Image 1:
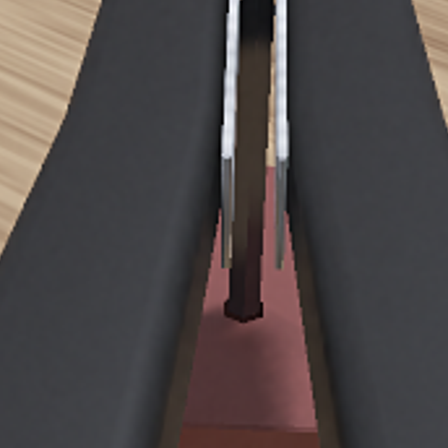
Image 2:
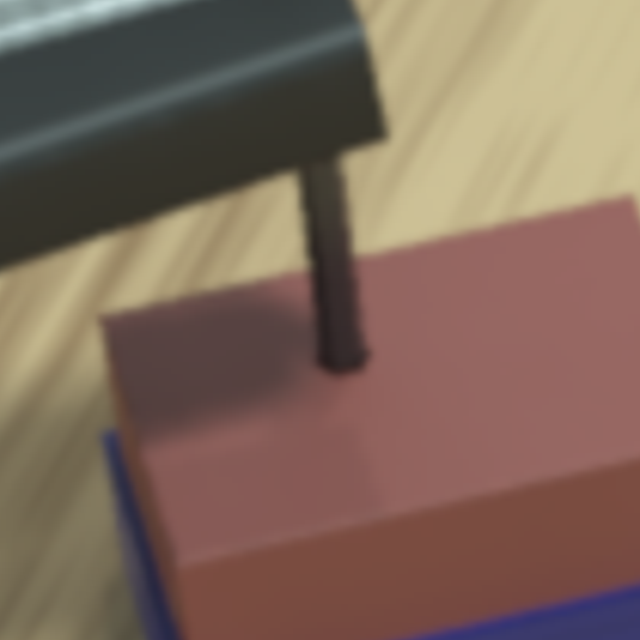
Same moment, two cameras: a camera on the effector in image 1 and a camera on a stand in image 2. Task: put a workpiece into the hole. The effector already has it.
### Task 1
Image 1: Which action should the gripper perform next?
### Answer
It's lined up and straight, so guide it straight in.
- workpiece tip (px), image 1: [243, 307]
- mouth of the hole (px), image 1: [243, 308]
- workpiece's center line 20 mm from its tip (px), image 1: [252, 117]
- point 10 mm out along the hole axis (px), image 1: [247, 216]
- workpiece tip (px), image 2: [342, 355]
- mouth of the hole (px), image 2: [342, 357]
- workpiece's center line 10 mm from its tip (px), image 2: [329, 248]
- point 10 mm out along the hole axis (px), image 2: [329, 249]
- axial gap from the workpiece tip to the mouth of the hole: 0 mm
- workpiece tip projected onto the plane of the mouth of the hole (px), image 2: [343, 357]
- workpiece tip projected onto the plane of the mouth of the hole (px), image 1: [243, 308]
